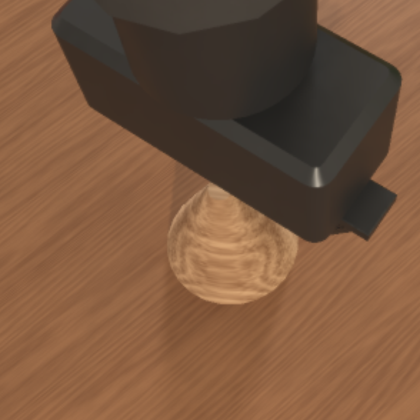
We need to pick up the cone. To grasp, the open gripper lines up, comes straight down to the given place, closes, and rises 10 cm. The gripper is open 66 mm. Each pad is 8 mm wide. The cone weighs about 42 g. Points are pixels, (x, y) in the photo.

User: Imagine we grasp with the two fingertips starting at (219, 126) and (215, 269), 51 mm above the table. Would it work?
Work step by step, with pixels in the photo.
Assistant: Way in: clear.
The fingers overlap it by 8 mm from their tips.
Width at the pads: 15 mm
Once gripped, the pads press on it about 25° from head-on.
Weight: about 42 g
Center of mass: (229, 227), 2 mm horizontally from the middle of where it's gripped
The pads can hold that.
Answer: Yes
